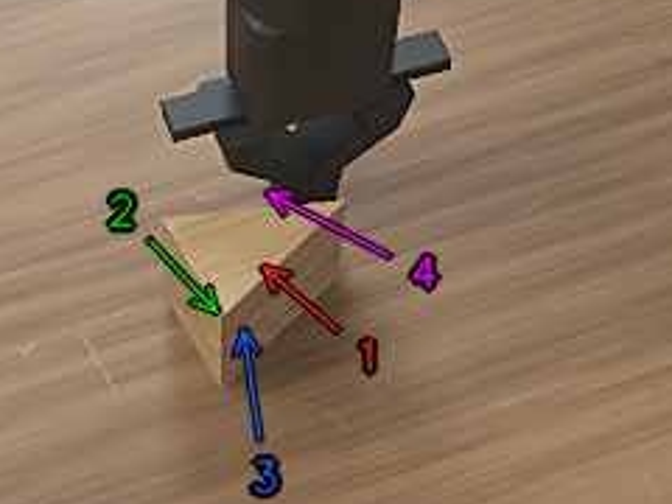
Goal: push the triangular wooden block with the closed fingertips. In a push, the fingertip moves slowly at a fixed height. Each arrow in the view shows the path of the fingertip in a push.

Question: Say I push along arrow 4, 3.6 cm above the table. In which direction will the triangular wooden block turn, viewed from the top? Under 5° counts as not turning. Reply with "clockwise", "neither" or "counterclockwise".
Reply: counterclockwise
